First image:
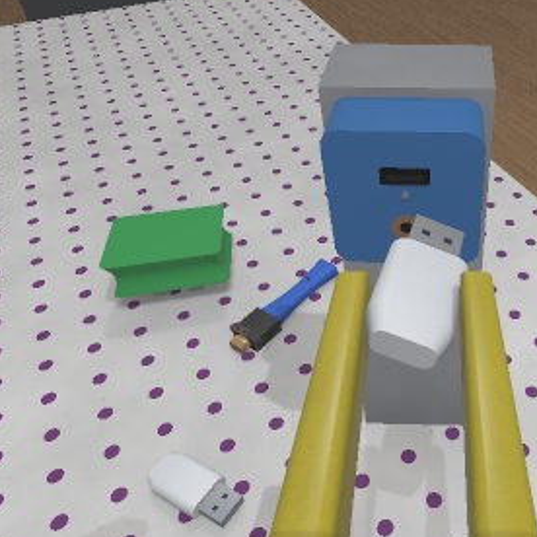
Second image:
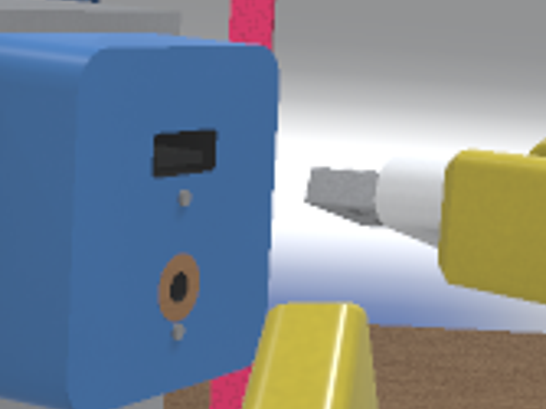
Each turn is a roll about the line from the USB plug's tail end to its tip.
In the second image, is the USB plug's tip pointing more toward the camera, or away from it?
Away
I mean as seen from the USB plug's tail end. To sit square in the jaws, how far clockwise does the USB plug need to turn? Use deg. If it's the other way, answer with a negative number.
-19.2
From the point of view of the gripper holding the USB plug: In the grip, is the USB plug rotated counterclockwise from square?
No
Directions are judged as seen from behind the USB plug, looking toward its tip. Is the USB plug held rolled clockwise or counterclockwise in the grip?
Clockwise
